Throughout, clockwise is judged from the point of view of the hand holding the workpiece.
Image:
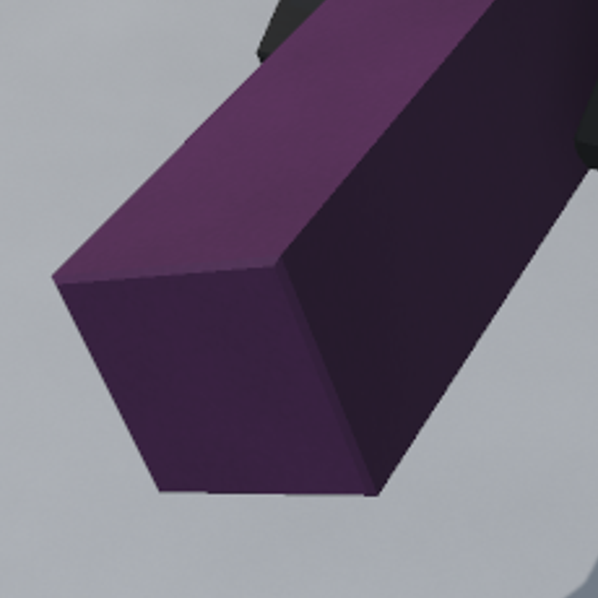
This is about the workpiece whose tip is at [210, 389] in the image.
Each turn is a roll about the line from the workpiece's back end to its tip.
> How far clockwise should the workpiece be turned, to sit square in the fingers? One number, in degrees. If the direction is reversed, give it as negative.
-24
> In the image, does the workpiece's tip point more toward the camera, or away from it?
toward
